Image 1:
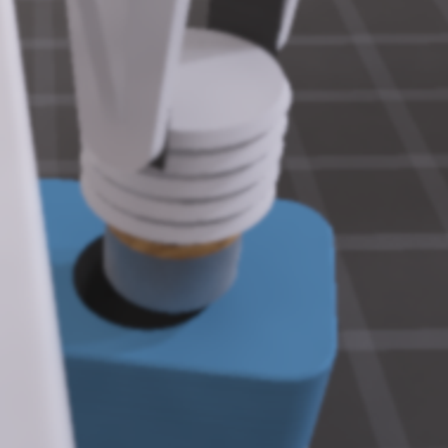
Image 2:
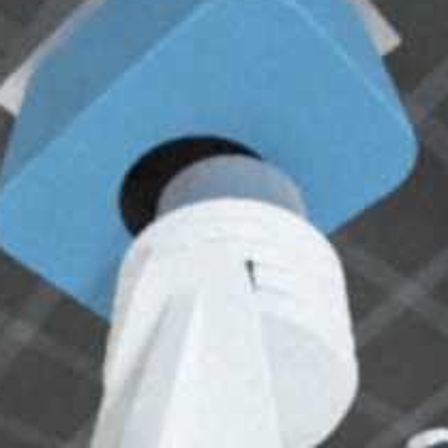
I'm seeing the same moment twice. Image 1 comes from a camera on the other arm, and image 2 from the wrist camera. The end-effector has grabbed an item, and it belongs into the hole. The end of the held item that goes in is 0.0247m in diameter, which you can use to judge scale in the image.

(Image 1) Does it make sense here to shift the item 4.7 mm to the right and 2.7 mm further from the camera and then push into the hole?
Not yet. That move goes the wrong way. Swing the item's tail end 4 degrees nearer to the camera, pivoting on its tip. Move the item 4.7 mm to the left and 2.7 mm further from the camera. Then push it straight in.
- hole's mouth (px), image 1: [144, 275]
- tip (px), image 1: [169, 268]
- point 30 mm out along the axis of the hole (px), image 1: [152, 156]
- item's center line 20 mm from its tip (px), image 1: [176, 183]
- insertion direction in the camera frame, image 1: [0.02, 0.67, 0.74]
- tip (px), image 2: [231, 215]
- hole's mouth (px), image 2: [199, 203]
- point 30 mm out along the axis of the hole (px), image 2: [204, 325]
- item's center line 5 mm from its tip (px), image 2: [231, 232]
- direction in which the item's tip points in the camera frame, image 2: [0.00, -0.73, 0.68]
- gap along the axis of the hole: 5.4 mm
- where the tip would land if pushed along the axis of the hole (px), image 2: [229, 196]
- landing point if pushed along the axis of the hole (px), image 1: [168, 288]
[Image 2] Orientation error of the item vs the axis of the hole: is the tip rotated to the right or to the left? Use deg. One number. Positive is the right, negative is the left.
3
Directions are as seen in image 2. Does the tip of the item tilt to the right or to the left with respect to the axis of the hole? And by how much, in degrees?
3 degrees right
